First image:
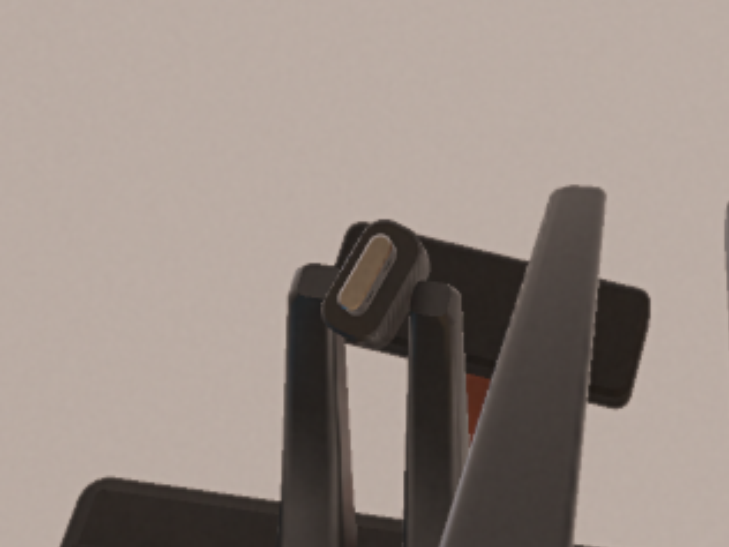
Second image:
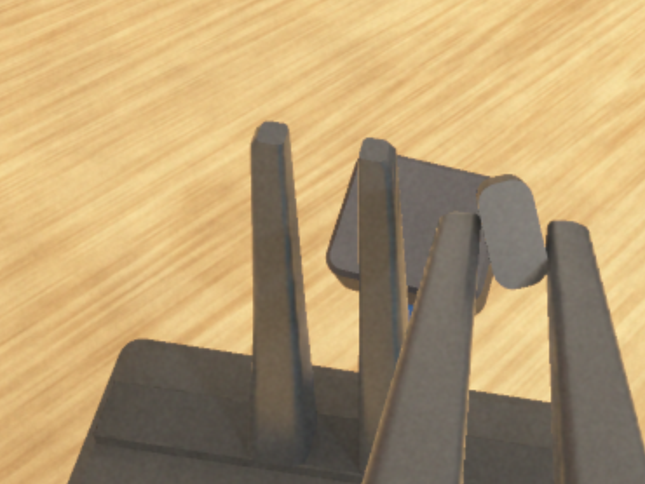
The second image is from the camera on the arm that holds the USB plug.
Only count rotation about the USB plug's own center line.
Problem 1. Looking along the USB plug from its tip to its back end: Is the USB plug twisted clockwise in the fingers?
yes
